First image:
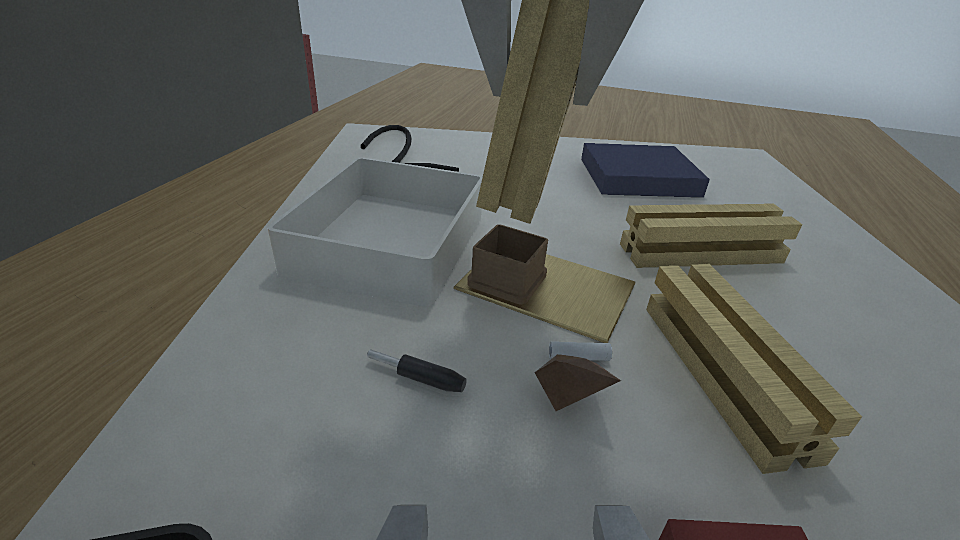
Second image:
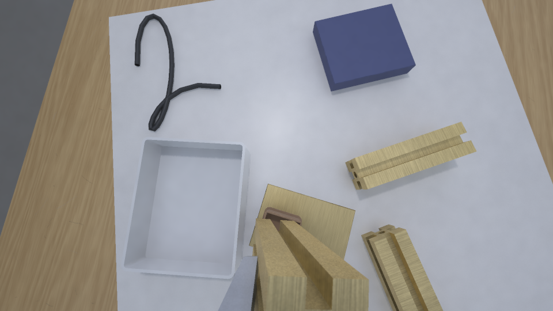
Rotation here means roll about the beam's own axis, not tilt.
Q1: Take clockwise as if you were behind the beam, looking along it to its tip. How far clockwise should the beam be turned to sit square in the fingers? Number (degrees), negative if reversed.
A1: -5

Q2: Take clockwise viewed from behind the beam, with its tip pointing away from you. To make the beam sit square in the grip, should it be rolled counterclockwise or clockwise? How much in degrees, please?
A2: Counterclockwise, 5 degrees

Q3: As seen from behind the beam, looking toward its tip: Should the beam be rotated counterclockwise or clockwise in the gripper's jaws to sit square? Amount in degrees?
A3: Counterclockwise, 5 degrees

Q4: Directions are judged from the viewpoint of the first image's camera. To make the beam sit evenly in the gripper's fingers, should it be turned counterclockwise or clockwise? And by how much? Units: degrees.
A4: Counterclockwise, 5 degrees

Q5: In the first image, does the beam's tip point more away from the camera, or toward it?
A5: Away

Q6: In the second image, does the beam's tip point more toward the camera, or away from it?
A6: Away
